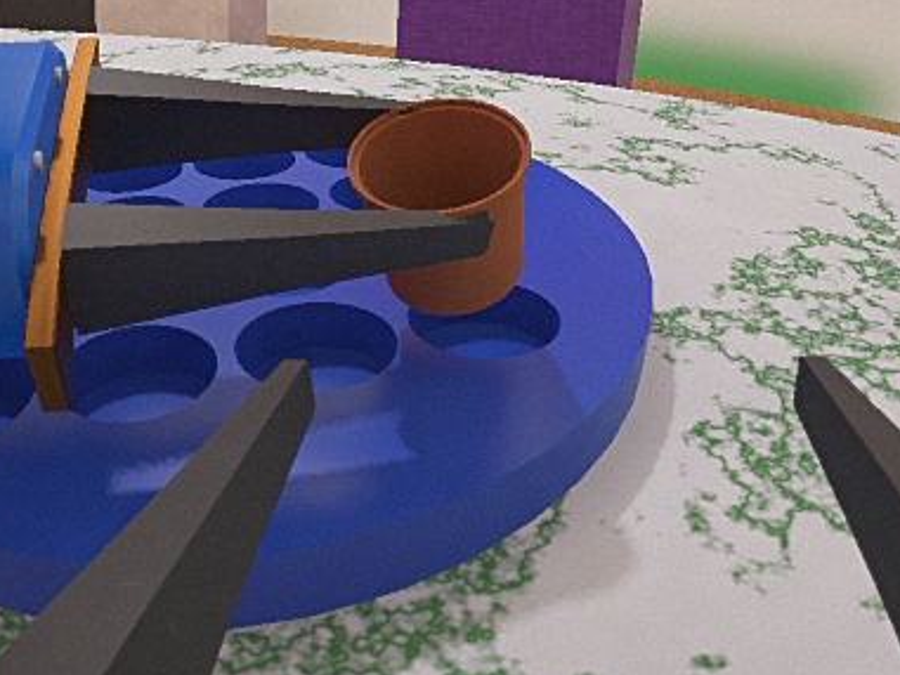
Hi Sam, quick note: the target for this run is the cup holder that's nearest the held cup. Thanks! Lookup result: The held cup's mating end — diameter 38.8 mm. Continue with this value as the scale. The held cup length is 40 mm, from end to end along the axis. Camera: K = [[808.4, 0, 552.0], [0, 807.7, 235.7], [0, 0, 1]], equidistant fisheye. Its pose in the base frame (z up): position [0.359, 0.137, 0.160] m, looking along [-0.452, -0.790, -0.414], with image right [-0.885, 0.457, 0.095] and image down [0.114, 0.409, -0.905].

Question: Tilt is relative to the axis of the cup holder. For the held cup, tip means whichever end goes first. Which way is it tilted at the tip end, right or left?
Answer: right
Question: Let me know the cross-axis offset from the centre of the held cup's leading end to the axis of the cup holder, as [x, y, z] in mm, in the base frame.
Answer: [-9.6, 1.6, 0.0]
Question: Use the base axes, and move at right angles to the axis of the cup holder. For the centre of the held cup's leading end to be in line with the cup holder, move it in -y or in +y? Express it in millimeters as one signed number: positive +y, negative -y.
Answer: 1.6
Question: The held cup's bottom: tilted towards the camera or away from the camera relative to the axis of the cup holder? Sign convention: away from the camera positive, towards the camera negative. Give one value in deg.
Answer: 20
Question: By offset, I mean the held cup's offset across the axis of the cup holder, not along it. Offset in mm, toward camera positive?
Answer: 2.4 mm
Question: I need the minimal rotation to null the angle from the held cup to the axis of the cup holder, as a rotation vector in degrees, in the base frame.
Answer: [15, -14, 0]
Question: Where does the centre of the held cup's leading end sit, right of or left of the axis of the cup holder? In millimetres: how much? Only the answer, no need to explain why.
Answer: 9.5 mm left
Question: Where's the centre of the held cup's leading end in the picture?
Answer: (453, 262)
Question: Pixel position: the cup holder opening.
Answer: (484, 316)
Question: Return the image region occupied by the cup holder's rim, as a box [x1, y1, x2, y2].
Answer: [406, 279, 560, 358]
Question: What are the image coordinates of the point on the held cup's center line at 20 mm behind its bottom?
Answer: (446, 209)
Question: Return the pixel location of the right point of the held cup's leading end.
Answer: (523, 260)
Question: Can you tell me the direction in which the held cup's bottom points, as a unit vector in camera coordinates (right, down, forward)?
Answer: [0.01, 0.71, 0.70]
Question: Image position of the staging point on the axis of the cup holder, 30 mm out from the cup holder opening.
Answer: (490, 222)
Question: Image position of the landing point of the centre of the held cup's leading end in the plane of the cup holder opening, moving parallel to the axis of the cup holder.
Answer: (451, 318)
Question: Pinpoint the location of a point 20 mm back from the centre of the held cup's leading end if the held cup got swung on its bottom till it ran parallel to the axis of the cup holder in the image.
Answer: (457, 195)
